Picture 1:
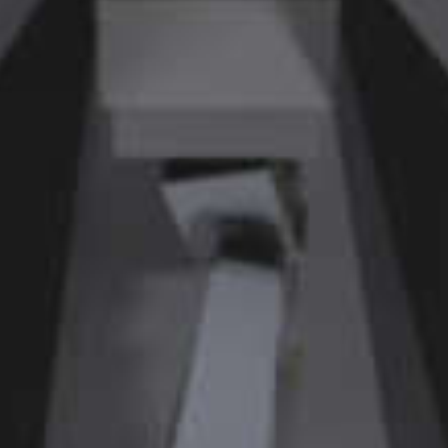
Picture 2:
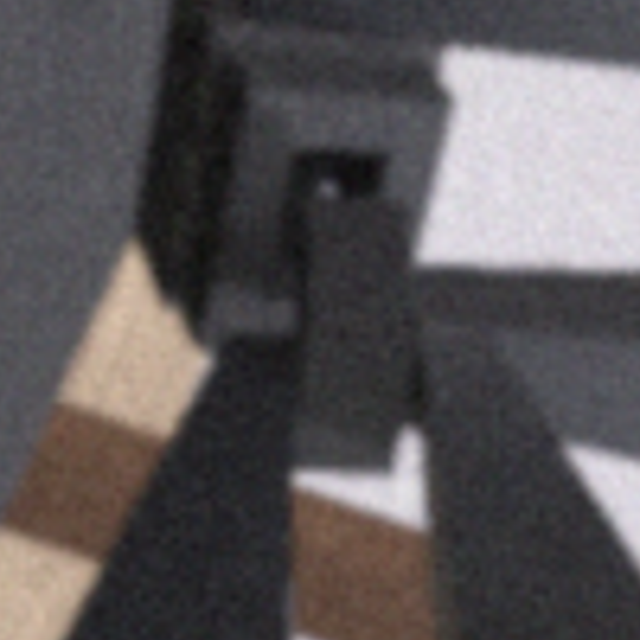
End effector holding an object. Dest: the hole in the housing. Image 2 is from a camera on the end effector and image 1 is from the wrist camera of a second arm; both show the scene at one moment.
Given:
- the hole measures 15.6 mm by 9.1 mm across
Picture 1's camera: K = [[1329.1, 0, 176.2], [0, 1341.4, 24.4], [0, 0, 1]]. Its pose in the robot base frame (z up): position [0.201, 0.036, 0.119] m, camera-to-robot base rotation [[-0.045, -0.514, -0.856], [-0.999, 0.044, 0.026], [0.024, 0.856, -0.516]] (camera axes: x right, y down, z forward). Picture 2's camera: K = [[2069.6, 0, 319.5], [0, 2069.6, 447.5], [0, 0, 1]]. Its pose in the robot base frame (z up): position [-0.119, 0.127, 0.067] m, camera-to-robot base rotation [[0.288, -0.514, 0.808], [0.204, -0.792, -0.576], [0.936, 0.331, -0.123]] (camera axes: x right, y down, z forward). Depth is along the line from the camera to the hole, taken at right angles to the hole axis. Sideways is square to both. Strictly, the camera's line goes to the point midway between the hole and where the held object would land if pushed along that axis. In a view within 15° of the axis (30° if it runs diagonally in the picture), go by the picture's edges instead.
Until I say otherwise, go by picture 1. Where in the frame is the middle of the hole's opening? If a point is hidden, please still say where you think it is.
(213, 119)
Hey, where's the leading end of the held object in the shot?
(215, 153)
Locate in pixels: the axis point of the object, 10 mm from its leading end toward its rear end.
(236, 203)
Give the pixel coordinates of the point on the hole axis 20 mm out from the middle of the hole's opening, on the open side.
(211, 242)
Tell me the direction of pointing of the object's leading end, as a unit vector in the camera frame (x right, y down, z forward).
[-0.30, -0.75, -0.60]
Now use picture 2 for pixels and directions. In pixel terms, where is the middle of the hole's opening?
(325, 226)
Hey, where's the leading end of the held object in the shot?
(349, 256)
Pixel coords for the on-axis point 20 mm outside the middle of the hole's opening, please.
(389, 345)
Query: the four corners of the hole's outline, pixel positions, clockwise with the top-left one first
(293, 145), (391, 151), (355, 303), (261, 299)
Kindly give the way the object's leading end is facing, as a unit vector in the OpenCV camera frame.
[-0.01, -0.78, 0.63]
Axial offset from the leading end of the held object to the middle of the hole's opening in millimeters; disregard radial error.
4.7 mm
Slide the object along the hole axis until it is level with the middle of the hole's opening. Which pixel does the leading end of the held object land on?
(335, 230)
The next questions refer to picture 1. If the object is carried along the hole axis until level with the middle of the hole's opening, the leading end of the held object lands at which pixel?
(216, 123)
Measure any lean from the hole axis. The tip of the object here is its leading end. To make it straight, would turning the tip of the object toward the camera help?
No
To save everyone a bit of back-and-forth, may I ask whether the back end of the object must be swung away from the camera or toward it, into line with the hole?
Toward
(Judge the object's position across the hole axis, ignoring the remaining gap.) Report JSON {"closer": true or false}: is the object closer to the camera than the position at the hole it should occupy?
{"closer": true}
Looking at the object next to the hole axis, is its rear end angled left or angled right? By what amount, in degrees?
17 deg right
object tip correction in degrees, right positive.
17
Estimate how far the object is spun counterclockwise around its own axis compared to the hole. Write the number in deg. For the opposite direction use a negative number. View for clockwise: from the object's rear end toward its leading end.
8
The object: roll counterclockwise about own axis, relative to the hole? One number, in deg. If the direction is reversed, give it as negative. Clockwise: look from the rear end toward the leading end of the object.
8
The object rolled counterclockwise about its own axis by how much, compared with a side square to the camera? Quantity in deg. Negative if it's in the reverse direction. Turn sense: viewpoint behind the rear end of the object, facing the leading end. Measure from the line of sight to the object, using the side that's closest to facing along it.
21
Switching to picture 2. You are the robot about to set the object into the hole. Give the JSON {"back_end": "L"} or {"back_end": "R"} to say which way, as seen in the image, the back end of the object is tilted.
{"back_end": "L"}
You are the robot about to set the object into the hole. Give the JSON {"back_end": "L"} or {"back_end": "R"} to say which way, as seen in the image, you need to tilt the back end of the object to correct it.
{"back_end": "R"}
